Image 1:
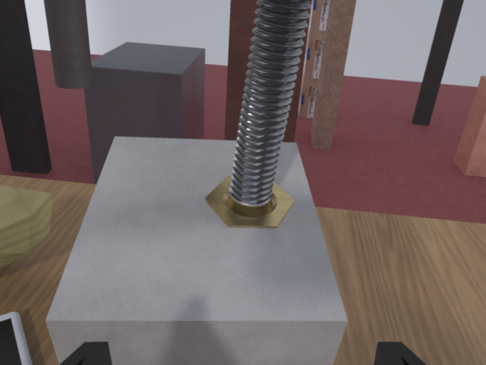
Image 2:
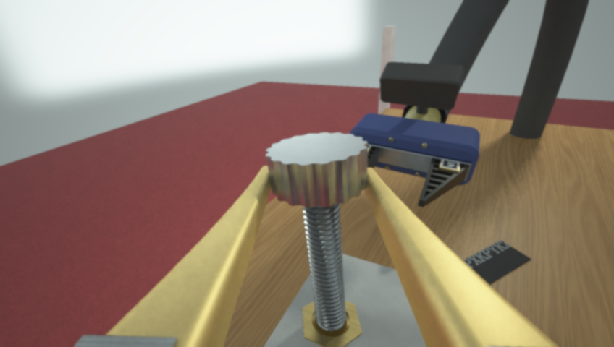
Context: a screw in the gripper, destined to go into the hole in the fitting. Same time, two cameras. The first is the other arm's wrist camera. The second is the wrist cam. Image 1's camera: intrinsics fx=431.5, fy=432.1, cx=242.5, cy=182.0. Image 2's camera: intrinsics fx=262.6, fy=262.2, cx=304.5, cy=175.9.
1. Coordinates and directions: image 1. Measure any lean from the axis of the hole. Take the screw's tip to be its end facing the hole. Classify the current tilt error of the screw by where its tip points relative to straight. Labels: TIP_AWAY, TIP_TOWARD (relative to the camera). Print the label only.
TIP_TOWARD
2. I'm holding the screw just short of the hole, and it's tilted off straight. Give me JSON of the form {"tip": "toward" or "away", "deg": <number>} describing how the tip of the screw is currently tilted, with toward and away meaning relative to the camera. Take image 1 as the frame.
{"tip": "toward", "deg": 2}
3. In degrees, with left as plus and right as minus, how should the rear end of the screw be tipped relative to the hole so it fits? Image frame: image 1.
+4°
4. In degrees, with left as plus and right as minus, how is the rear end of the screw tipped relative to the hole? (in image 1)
-4°
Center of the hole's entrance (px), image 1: [250, 199]
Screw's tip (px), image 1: [250, 195]
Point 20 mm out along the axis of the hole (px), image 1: [253, 163]
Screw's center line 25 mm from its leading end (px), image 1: [258, 148]
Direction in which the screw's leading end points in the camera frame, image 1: [-0.13, 0.82, 0.55]
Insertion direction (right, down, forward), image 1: [-0.07, 0.81, 0.59]
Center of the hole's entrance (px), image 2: [330, 319]
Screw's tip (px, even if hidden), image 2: [330, 317]
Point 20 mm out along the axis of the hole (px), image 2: [331, 297]
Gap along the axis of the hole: 2.2 mm
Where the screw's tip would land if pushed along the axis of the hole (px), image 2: [330, 320]
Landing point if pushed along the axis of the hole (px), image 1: [249, 198]
